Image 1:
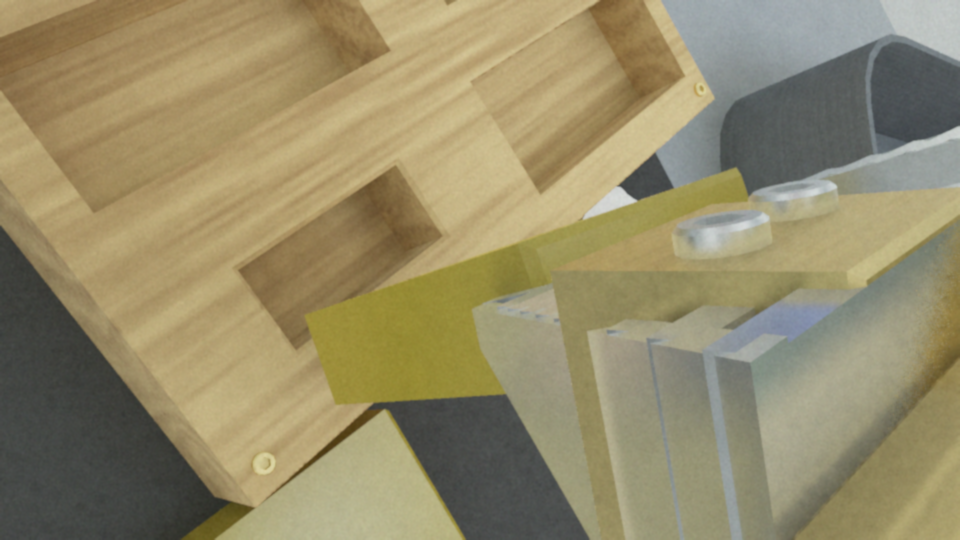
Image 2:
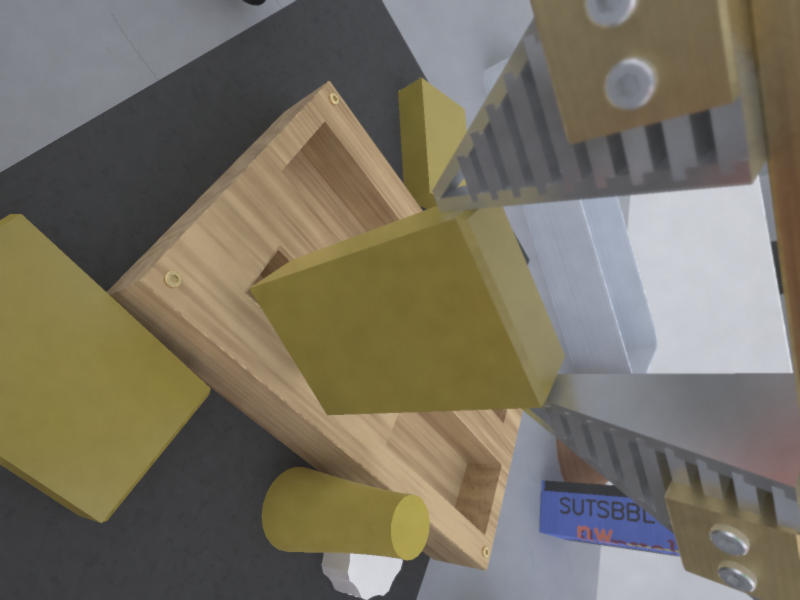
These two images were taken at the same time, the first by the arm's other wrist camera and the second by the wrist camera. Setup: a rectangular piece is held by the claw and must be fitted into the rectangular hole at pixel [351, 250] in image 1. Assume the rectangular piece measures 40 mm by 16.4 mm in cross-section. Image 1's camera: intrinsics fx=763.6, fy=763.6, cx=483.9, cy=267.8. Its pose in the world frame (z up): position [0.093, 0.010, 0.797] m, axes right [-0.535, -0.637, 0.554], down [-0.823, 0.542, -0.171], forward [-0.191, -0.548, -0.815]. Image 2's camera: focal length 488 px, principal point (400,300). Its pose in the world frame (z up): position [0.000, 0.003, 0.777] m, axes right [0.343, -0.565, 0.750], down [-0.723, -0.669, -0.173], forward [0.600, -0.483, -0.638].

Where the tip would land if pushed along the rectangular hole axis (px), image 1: (375,332)
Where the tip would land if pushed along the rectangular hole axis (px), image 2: (272,344)
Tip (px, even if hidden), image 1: (412,323)
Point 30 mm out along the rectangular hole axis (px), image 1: (422,218)
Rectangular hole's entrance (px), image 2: (311,316)

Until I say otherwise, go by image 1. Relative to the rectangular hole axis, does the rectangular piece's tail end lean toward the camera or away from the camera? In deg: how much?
0°

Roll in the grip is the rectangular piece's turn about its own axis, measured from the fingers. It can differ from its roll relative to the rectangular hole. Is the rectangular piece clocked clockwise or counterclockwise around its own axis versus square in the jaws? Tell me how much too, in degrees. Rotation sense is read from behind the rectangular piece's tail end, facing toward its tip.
0°
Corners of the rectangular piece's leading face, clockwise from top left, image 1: (310,320), (477,261), (499,326), (336,396)
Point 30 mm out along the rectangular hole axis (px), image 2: (379,299)
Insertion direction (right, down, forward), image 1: [-0.55, 0.17, 0.81]
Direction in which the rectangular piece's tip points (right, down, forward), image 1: [-0.55, 0.17, 0.81]
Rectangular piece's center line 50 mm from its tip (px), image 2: (458,308)
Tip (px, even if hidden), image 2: (306,337)

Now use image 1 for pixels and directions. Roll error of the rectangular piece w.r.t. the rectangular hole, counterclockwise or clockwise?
Clockwise

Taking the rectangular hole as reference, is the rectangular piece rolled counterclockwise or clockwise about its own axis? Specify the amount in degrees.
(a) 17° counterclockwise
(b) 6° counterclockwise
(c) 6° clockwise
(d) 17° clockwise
d

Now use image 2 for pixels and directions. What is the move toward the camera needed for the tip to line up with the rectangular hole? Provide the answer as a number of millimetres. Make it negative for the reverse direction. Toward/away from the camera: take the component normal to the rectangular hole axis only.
-16
